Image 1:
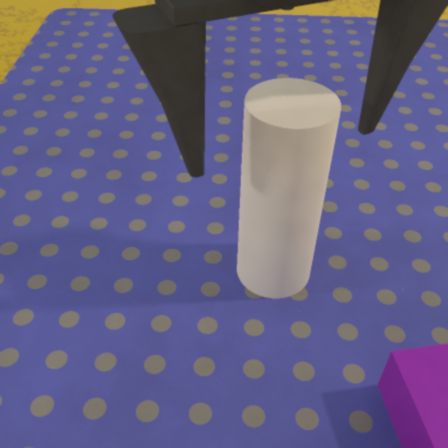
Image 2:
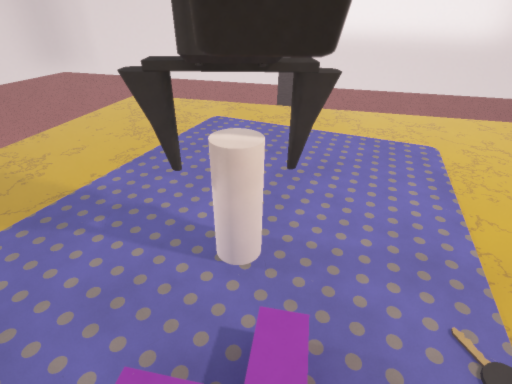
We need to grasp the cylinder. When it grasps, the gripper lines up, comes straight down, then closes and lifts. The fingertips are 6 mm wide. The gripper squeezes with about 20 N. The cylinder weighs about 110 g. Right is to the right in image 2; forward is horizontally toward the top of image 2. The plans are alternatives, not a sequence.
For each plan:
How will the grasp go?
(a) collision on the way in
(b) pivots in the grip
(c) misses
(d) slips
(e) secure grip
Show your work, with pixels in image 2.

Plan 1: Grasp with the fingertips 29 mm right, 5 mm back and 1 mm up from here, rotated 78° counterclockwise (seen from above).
Open fingertips: (268, 199) and (279, 149)
Their height above the table: 81 mm
Way in: clear.
Between the pads: nothing. They close 5 mm to the side of it.
Answer: c

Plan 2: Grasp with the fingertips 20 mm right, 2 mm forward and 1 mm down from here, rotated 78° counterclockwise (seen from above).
Open fingertips: (253, 196) and (267, 148)
Their height above the table: 79 mm
Way in: clear.
The fingers overlap it by 25 mm from their tips.
They meet a corner or a slope.
That's too steep for friction to hold.
Answer: d

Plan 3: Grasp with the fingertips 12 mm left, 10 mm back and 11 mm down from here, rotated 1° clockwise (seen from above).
Open fingertips: (164, 189) and (271, 188)
Their height above the table: 69 mm
Way in: clear.
The fingers overlap it by 35 mm from their tips.
They meet a corner or a slope.
That's too steep for friction to hold.
Answer: d

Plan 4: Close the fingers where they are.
Open fingertips: (181, 169) and (287, 167)
Their height above the table: 80 mm
Way in: clear.
The fingers overlap it by 23 mm from their tips.
Width at the pads: 39 mm
Once gripped, the pads press on it head-on.
Weight: about 110 g
Center of mass: (237, 199), 2 mm horizontally from the middle of where it's gripped
The pads can hold that.
Answer: e

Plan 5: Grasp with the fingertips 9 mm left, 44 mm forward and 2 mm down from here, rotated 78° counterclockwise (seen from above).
Open fingertips: (216, 166) and (237, 131)
Their height above the table: 79 mm
Way in: a finger hits the cylinder at (212, 135).
Answer: a
